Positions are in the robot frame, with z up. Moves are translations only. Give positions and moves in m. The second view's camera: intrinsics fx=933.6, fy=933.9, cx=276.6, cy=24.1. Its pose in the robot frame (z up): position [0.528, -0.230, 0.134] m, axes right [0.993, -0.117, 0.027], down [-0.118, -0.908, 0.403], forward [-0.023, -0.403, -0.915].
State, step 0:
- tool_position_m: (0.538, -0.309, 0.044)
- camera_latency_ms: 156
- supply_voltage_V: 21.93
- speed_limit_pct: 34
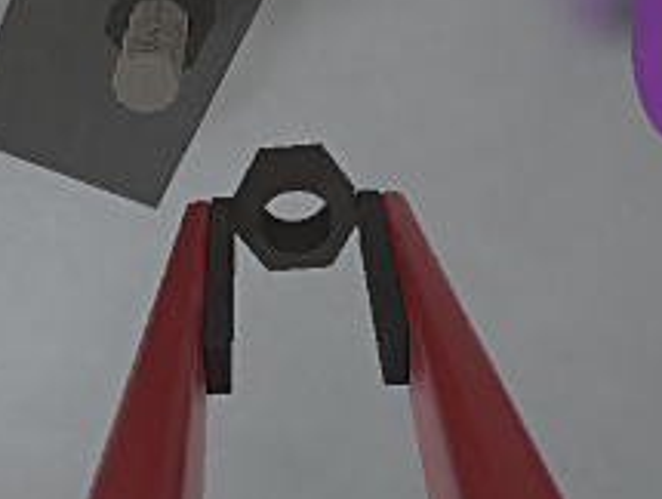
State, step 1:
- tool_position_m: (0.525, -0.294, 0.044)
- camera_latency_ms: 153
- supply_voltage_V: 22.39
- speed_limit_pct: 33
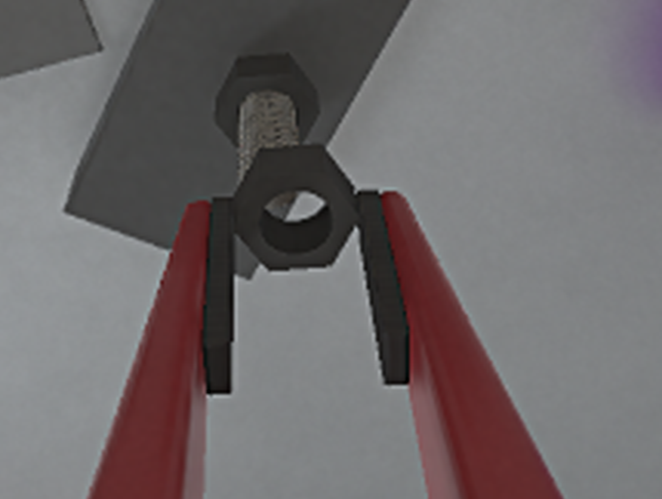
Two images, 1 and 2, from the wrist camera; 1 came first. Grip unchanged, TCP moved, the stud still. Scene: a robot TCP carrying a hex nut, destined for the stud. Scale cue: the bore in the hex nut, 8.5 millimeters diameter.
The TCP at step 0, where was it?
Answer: (0.538, -0.309, 0.044)

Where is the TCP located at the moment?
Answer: (0.525, -0.294, 0.044)

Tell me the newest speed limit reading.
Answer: 33%

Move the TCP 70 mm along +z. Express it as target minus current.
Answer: (0.000, 0.000, 0.070)

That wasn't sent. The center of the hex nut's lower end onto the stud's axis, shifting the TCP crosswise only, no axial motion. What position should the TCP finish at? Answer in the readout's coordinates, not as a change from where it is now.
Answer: (0.522, -0.294, 0.044)
